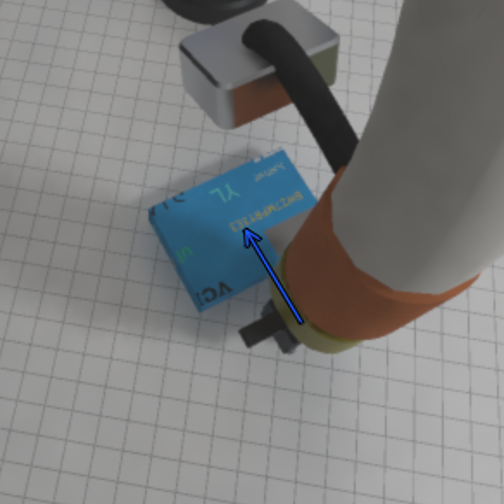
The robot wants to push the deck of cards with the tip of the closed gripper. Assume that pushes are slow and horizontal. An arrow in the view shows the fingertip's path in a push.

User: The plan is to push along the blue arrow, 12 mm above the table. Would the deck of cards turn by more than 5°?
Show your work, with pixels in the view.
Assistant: The push goes from [301, 322] to [246, 230].
In the view, it goes mostly up.
The center of mass is at [241, 227].
The push's line passes through the center of mass.
Pushing up, through the center of mass, slides it with almost no turn.
Answer: No
